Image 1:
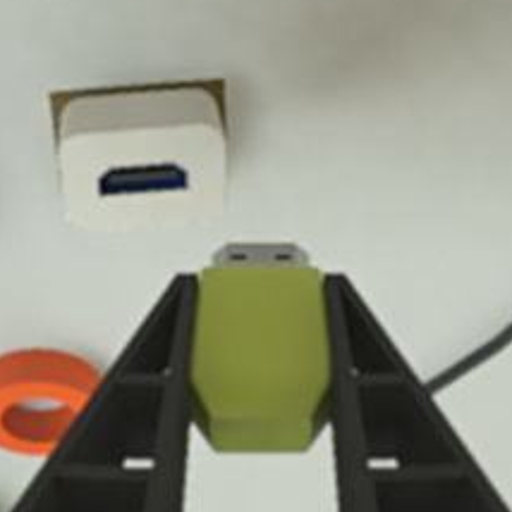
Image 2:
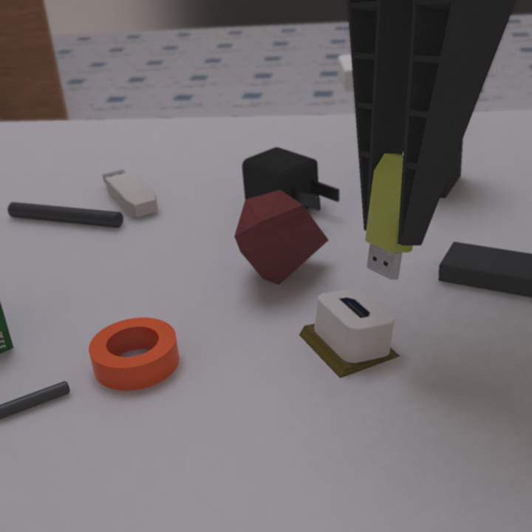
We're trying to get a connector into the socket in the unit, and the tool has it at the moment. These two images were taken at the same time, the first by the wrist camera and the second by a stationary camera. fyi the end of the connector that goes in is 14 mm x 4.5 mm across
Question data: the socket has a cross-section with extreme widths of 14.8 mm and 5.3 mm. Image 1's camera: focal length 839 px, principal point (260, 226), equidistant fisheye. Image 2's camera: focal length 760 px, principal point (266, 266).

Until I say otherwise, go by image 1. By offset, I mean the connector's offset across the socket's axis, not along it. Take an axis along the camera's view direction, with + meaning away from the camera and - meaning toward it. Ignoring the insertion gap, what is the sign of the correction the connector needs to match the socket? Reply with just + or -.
-

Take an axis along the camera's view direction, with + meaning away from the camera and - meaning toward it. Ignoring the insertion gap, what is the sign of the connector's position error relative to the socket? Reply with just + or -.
+

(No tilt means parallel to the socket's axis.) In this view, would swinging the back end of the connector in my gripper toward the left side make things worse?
Yes

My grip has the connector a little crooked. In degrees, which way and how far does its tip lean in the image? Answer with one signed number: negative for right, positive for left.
-9°

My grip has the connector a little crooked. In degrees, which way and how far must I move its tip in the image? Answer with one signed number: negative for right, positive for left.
9°

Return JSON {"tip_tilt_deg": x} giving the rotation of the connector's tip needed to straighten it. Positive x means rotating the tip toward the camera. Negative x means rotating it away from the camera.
{"tip_tilt_deg": 8}

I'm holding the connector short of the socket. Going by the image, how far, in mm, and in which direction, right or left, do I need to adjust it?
15.7 mm, left

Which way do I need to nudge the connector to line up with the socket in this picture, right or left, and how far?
Left, 15.7 mm
